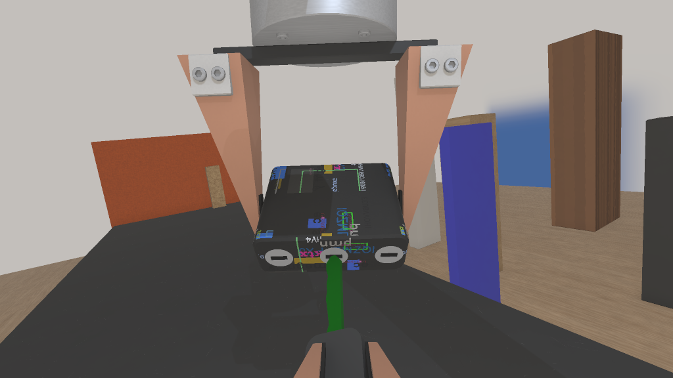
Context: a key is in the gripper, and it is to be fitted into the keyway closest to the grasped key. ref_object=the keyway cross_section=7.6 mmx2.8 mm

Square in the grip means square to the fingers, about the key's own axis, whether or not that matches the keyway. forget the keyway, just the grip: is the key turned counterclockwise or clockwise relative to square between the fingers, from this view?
counterclockwise

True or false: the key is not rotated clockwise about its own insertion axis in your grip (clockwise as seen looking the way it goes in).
True

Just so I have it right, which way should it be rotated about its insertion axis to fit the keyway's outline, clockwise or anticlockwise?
Clockwise

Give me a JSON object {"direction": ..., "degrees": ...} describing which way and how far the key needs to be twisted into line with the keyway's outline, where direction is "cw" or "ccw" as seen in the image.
{"direction": "cw", "degrees": 25}
